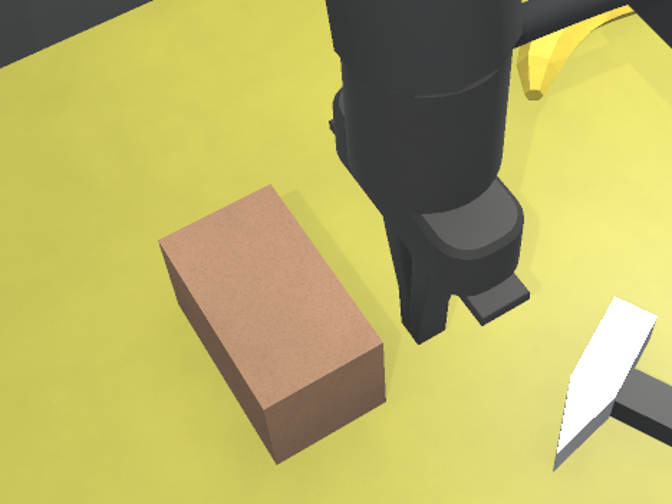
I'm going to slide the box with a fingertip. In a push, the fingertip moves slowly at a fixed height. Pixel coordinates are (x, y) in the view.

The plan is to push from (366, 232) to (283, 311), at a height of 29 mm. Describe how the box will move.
It slides along with almost no turn.
